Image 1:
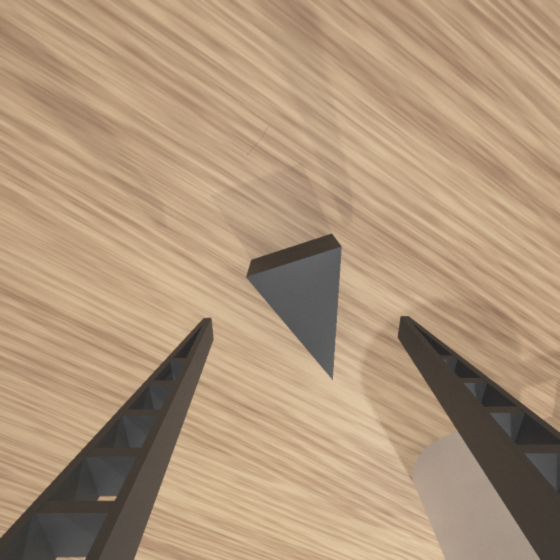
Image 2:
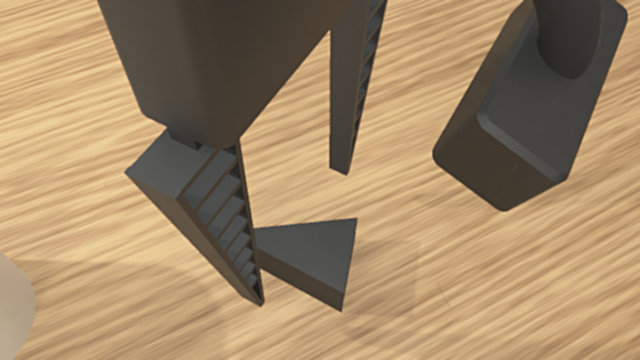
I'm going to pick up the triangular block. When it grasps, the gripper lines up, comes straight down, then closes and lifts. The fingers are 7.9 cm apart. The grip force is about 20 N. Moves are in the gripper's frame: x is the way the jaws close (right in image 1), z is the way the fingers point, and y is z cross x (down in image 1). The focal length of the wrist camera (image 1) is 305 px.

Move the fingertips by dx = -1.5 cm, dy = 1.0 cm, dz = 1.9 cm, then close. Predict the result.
It's held firmly, and lifts cleanly.
